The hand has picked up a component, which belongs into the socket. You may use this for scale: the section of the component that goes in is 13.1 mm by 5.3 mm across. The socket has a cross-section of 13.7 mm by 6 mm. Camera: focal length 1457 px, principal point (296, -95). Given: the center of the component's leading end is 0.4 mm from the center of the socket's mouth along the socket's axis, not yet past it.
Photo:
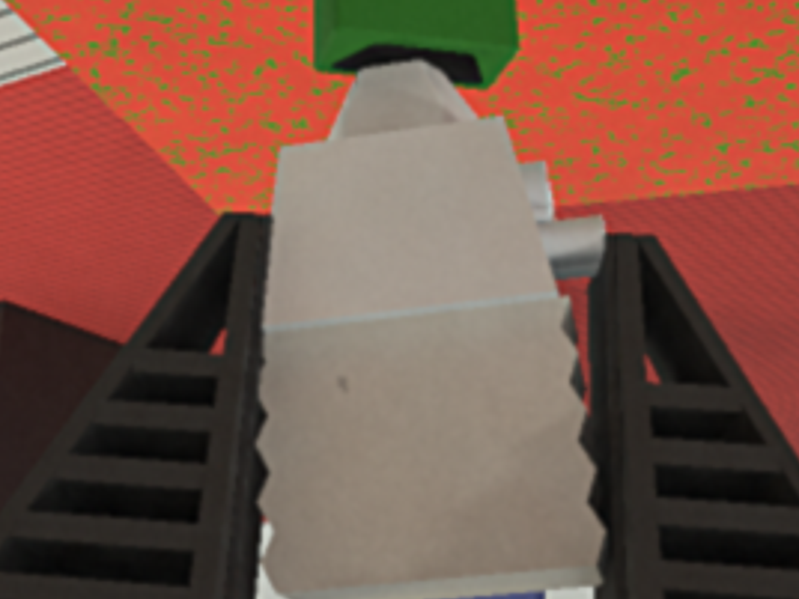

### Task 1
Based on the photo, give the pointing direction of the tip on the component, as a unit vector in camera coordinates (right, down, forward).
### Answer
[-0.05, -0.84, 0.54]
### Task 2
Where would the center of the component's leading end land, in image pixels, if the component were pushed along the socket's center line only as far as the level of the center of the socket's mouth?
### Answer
(393, 68)
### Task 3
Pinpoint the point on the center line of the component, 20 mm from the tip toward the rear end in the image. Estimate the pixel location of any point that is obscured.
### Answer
(416, 301)
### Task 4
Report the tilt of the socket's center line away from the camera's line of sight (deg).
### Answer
64
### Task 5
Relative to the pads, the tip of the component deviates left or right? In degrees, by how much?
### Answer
8 degrees left
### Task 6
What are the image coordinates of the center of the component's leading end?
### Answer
(394, 72)
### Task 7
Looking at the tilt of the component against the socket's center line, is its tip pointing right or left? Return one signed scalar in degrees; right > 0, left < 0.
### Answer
-4
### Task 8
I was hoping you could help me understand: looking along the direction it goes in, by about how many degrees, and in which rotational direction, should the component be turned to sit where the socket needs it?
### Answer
25° clockwise
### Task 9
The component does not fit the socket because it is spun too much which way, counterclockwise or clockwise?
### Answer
counterclockwise
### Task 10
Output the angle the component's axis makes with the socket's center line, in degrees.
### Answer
4
